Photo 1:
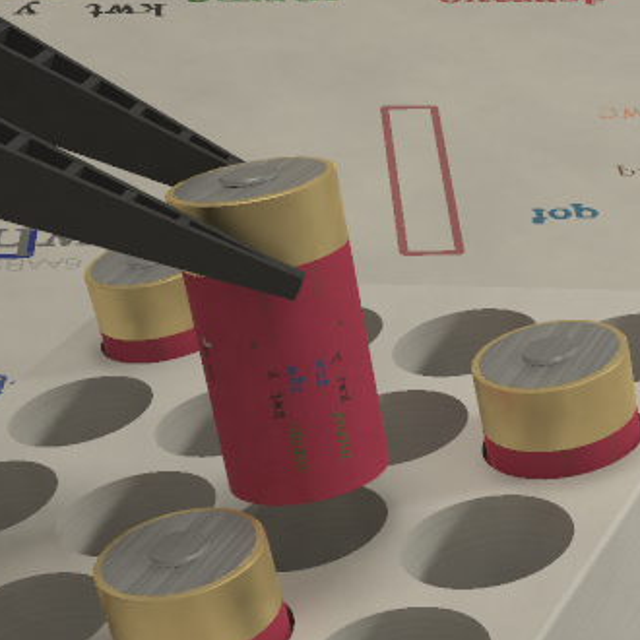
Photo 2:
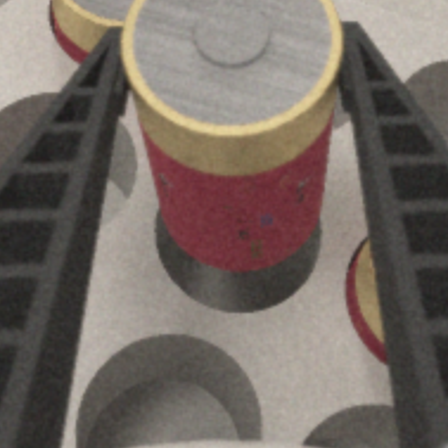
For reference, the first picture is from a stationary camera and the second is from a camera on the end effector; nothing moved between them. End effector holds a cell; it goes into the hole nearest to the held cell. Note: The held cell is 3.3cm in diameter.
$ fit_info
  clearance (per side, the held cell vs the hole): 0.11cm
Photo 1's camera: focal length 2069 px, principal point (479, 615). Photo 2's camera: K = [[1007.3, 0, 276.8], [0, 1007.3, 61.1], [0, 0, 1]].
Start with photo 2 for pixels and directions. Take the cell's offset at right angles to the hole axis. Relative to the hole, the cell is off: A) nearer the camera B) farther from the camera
B

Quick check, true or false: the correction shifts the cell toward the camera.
True

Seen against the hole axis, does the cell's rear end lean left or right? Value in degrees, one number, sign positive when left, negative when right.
7
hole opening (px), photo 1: (303, 526)
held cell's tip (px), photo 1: (309, 473)
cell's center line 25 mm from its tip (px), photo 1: (286, 357)
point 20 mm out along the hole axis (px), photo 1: (282, 441)
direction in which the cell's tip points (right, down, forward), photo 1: [0.15, 0.89, 0.43]
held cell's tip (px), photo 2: (241, 192)
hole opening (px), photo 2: (239, 229)
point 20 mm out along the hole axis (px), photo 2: (249, 194)
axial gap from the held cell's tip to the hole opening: 11.6 mm
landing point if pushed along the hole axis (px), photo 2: (235, 213)
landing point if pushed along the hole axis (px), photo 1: (321, 522)
